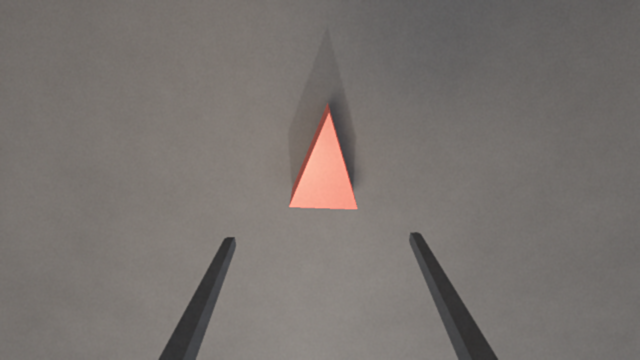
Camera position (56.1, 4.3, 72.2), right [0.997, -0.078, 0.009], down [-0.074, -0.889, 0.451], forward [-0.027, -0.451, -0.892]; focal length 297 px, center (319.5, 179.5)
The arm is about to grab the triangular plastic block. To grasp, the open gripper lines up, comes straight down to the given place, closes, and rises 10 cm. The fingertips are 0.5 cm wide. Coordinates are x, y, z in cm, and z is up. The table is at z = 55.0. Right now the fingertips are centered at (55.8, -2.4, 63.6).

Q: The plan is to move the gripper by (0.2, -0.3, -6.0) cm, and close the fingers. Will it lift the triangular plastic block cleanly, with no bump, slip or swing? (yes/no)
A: no
